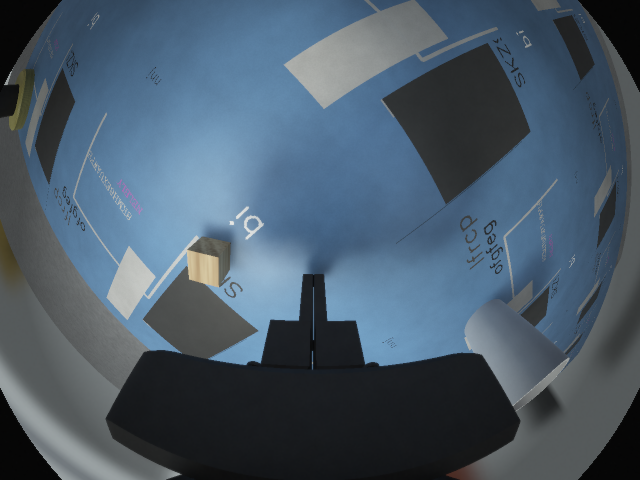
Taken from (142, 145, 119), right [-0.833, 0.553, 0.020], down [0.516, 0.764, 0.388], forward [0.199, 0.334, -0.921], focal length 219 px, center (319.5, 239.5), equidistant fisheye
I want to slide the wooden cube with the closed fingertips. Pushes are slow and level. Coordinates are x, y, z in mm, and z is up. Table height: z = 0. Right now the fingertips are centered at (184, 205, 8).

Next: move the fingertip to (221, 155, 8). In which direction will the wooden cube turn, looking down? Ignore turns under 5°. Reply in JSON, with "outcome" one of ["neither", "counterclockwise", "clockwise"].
{"outcome": "counterclockwise"}

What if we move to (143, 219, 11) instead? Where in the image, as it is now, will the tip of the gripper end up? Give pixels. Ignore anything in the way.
(385, 265)

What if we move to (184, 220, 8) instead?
(326, 297)

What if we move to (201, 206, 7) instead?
(292, 292)

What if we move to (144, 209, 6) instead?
(374, 249)
